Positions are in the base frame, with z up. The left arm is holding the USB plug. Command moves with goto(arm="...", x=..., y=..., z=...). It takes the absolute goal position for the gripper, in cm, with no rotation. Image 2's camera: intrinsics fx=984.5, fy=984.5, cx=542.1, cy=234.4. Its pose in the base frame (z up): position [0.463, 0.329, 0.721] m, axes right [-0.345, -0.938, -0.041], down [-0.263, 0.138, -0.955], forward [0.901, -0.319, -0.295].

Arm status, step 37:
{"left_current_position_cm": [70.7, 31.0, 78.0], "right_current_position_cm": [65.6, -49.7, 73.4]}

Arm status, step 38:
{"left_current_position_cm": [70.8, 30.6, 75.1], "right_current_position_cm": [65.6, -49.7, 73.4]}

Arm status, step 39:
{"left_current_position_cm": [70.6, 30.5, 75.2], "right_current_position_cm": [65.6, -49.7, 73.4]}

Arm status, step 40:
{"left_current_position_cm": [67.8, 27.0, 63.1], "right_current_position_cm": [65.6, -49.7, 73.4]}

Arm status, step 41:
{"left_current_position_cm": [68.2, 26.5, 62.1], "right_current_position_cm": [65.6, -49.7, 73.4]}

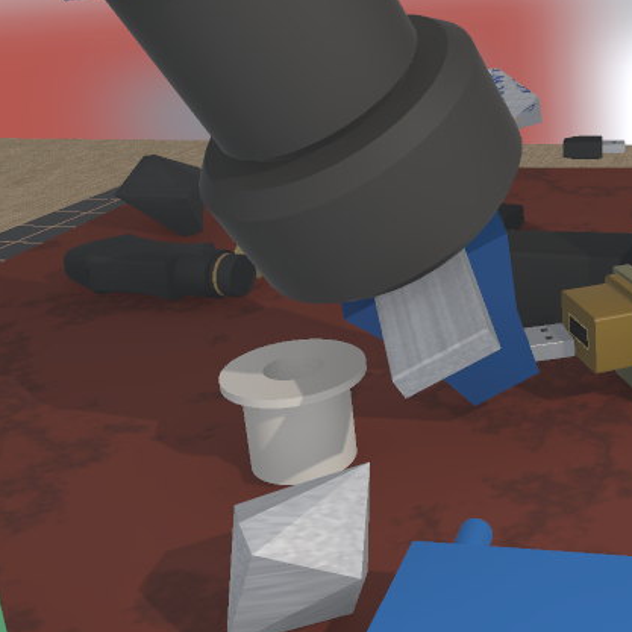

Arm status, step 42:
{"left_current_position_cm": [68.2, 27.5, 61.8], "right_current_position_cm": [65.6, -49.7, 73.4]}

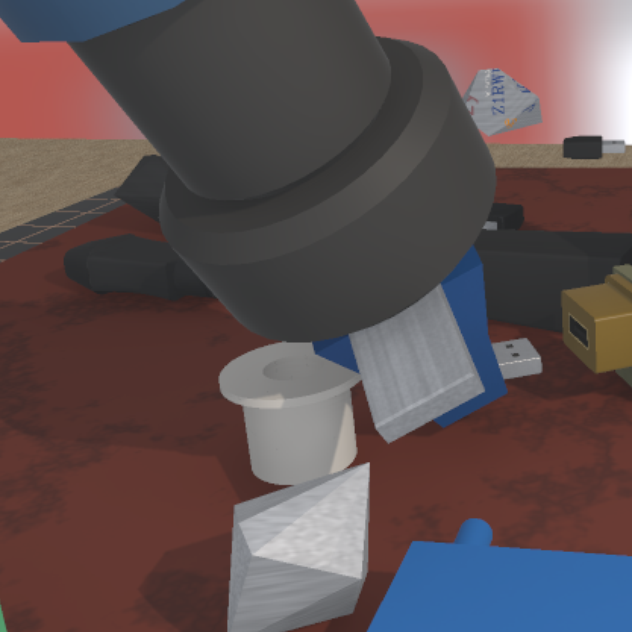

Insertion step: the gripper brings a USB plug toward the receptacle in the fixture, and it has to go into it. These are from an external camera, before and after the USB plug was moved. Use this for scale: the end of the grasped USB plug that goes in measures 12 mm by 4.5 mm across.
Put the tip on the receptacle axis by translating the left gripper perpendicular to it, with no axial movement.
goto(arm="left", x=67.6, y=27.5, z=62.5)
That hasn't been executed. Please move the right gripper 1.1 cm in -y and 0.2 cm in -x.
goto(arm="right", x=65.4, y=-50.8, z=73.4)
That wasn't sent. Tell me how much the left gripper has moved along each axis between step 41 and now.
[0.0, 1.0, -0.3]
